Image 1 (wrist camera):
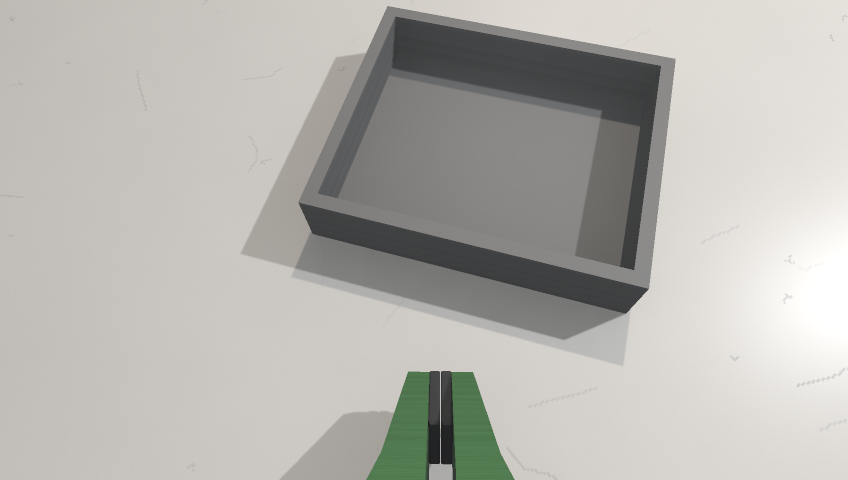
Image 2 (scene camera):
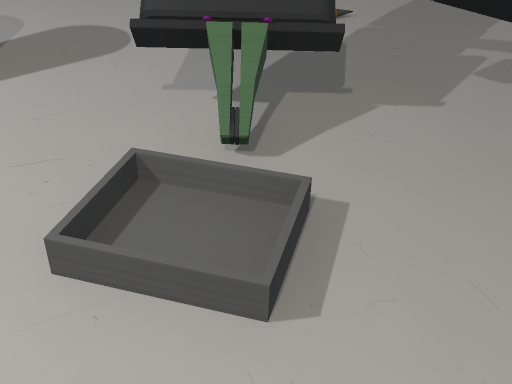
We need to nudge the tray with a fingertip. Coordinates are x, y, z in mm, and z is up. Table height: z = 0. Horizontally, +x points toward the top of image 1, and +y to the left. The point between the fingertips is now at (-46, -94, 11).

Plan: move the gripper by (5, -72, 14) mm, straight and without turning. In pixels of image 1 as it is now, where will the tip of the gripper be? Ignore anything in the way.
(772, 353)

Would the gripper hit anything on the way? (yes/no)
no
